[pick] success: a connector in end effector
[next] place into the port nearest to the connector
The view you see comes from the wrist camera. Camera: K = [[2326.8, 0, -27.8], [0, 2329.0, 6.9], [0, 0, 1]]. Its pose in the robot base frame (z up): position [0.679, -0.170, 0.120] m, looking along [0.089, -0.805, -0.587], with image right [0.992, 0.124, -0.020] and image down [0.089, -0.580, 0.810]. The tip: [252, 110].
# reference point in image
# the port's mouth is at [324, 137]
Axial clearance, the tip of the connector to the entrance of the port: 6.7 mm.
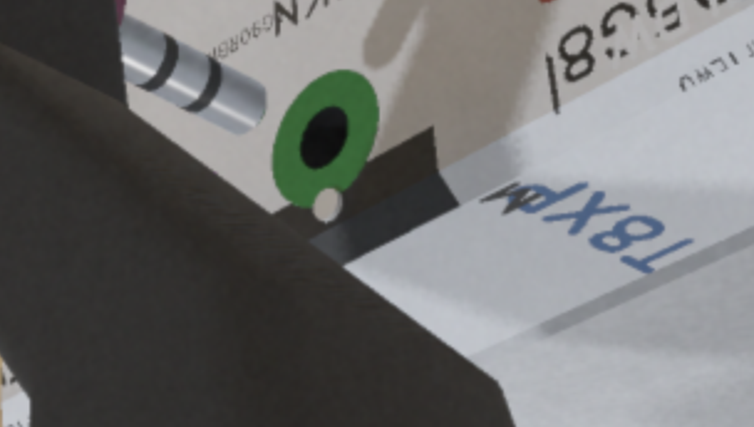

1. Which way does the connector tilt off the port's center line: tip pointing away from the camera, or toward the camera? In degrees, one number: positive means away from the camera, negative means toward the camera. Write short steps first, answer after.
If it were straight, the connector would be seen about 53° from end-on
It's seen about 53° from end-on
Its tail end leans 53 - 53 = 0°
Final answer: 0

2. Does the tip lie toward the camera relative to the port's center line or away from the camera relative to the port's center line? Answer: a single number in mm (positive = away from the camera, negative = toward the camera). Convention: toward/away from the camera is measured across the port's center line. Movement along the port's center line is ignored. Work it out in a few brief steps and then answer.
Tip at [252, 110], port at [324, 137]
Gap along the axis ≈ 6.7 mm
Pushed straight in, it lands at [330, 149]
Its miss has a component of 10.4 px toward the camera
Scale that way ≈ 10.41 px/mm
Offset = 10.4 / 10.41 = 1.0 mm
Final answer: -1.0

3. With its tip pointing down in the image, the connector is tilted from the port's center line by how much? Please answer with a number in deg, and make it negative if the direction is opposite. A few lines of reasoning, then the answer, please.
Tip at [252, 110]
10 mm back along its center line: [128, 48]
If it were straight, that would be at [128, 48]
The difference has a component of 0.0 px up in the image
At about 17.28 px/mm, that's 0.0 / 17.28 = 0.0 mm
Its tail end leans asin(0.0 / 10) = 0° that way
Final answer: 0

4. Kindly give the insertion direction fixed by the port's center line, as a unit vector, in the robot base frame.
[0.85, -0.53, 0.00]

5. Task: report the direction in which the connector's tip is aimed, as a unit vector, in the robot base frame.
[0.85, -0.53, 0.00]

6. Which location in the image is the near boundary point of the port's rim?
[344, 147]

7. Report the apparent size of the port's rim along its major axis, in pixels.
68 px

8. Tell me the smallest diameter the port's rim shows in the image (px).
43 px

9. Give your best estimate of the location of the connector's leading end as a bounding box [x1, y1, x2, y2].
[238, 92, 266, 129]

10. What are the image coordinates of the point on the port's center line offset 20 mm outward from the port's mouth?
[81, 14]

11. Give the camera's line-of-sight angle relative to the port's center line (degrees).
51°

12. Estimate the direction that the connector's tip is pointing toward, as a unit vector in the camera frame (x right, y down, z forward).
[0.78, 0.38, 0.50]

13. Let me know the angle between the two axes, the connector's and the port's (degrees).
0°
